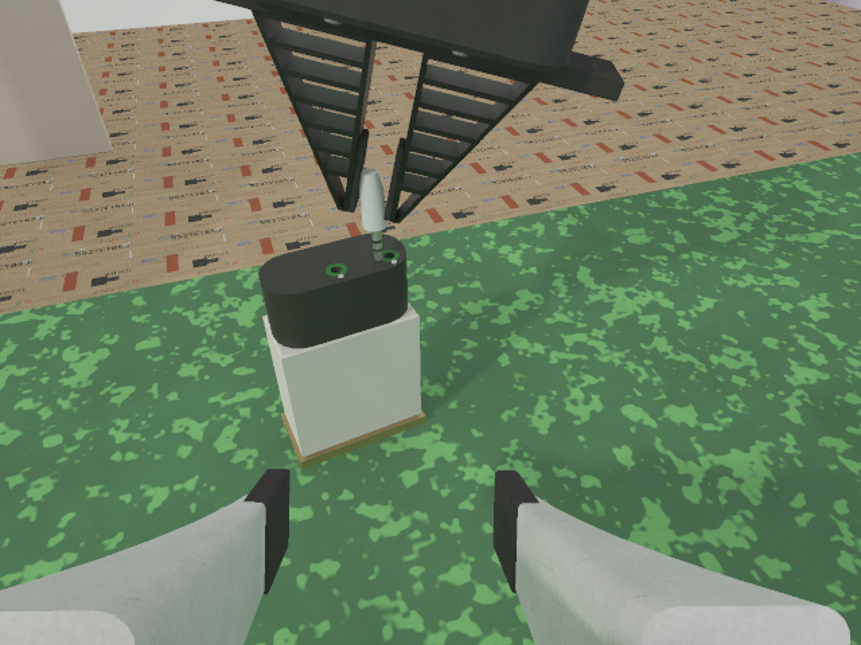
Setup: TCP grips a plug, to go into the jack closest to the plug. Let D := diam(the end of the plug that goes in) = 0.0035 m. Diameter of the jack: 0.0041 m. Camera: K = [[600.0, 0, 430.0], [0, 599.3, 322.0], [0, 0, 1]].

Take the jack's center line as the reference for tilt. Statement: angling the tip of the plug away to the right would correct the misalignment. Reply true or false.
false
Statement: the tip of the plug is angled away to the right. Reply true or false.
true
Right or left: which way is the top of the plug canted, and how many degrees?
Left, 2 degrees
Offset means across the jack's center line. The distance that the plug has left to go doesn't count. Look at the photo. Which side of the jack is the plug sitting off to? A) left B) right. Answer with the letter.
A
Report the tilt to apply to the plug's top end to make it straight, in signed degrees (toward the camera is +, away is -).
+2°
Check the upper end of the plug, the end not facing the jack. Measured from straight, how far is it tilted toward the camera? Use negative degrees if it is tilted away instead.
-2°
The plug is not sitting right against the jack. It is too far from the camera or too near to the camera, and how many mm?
Too near to the camera, by 2.4 mm.
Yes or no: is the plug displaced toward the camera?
Yes
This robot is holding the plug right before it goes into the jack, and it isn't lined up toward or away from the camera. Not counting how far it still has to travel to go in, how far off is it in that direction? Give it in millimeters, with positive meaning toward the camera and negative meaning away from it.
+2.4 mm
